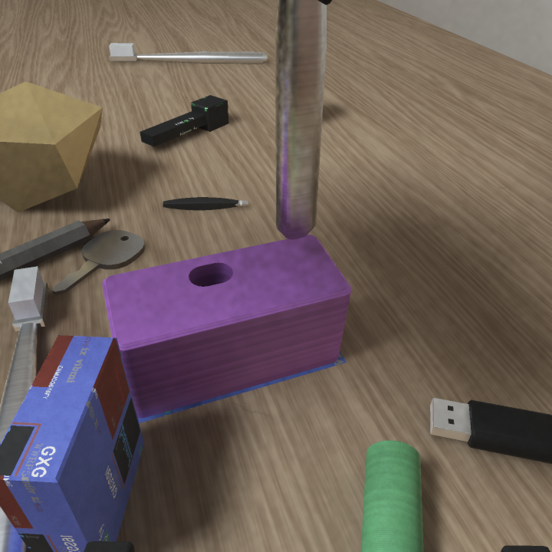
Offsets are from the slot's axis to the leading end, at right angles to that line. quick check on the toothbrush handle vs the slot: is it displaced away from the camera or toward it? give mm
away from the camera, 11.0 mm
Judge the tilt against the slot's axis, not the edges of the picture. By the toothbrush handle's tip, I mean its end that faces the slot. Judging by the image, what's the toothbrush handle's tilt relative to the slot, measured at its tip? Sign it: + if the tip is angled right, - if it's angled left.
3°
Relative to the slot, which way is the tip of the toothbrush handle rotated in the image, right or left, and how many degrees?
Right, 3 degrees
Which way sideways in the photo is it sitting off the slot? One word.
right
